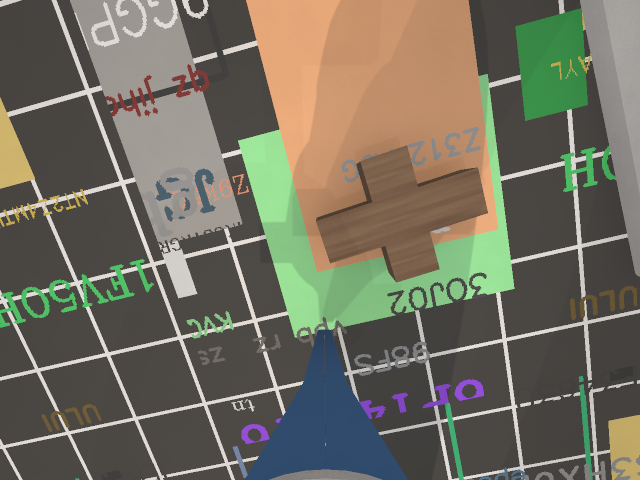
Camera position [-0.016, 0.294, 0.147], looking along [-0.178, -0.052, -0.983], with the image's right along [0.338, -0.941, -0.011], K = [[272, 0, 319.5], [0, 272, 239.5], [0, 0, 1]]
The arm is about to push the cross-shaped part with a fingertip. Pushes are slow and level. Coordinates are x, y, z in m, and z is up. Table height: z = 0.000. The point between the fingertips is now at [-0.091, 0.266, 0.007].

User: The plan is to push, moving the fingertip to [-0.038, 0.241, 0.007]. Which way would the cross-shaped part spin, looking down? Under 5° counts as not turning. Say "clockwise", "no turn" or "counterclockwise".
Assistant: counterclockwise
